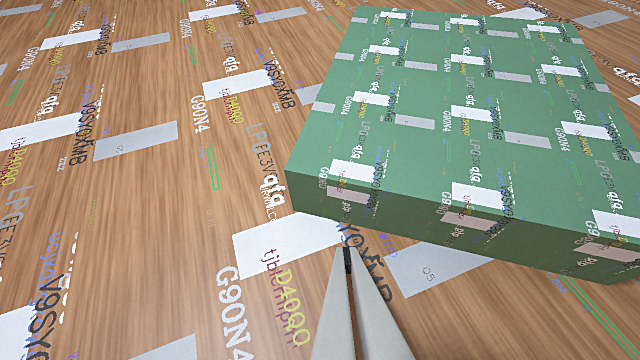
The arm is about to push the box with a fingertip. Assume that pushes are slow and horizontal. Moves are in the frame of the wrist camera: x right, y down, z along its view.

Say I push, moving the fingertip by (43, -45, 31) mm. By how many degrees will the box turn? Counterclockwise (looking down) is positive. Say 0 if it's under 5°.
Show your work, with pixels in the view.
The push goes from (345, 251) to (402, 175).
In the view, it goes mostly up.
The center of mass is at (448, 106). Projected to the push's height, it's at (442, 118).
The push's line passes through the center of mass.
Pushing up, through the center of mass, slides it with almost no turn.
Answer: 0

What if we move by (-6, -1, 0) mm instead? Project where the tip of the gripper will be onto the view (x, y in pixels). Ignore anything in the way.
(336, 249)

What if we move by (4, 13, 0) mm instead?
(353, 273)
